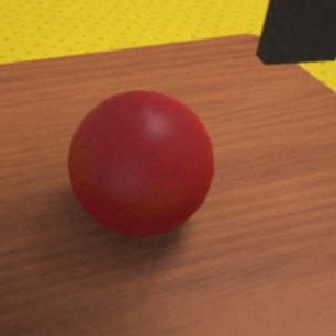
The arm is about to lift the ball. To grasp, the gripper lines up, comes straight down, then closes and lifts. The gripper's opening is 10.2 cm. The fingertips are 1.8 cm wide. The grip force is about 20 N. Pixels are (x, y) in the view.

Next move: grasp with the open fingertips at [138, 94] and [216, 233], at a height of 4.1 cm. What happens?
It's held firmly, and lifts cleanly.
